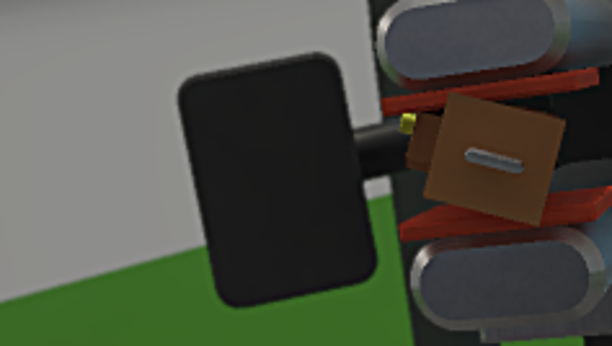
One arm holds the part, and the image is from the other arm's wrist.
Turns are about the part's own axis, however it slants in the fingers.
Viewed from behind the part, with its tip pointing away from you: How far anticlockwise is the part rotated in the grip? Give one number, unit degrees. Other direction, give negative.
+22
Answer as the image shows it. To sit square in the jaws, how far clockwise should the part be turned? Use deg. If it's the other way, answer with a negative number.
-22
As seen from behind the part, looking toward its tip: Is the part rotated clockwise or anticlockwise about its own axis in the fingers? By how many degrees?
22° anticlockwise
